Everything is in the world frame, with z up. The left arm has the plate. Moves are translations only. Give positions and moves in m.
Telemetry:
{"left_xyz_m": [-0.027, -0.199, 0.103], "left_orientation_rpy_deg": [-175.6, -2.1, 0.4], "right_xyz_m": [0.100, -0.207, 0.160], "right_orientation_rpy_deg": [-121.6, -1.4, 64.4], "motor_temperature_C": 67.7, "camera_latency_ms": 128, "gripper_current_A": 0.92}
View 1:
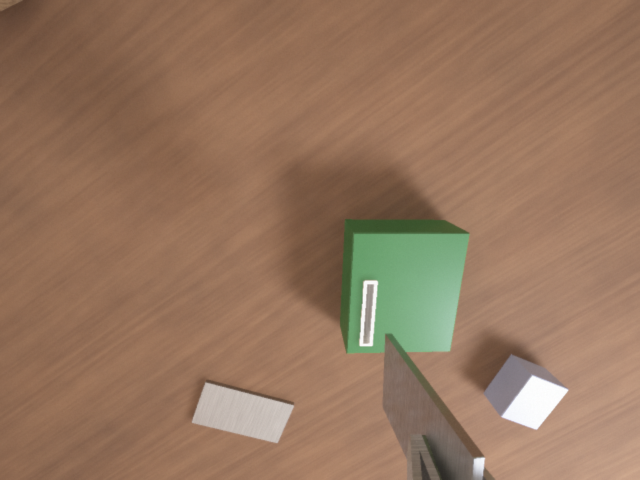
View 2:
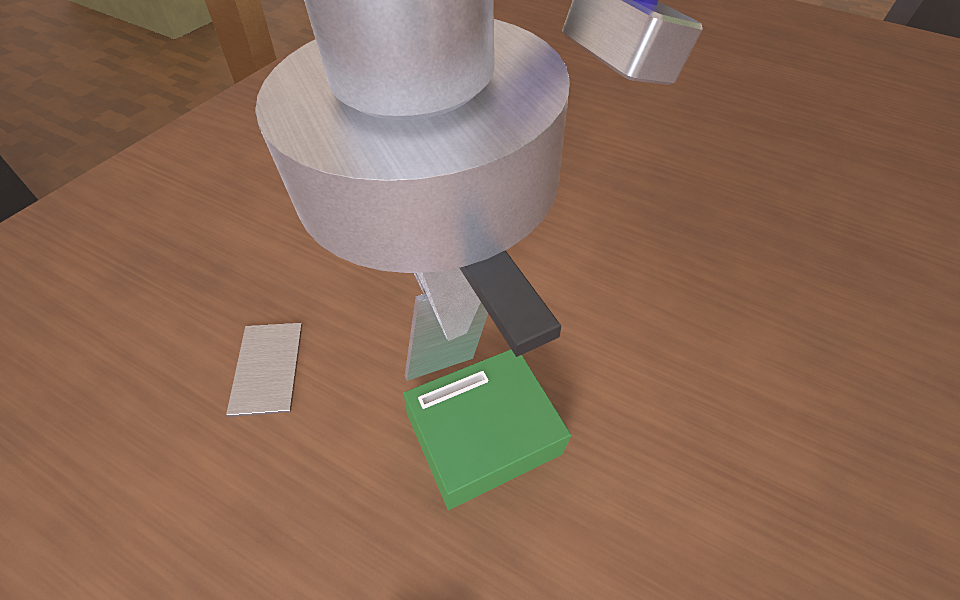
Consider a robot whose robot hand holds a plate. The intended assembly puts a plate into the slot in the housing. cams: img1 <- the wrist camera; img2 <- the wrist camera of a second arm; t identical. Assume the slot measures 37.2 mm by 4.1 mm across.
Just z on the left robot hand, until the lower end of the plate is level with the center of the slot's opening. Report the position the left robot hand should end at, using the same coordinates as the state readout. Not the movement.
[-0.027, -0.199, 0.070]
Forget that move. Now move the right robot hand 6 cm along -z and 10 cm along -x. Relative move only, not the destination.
[-0.100, 0.000, -0.060]
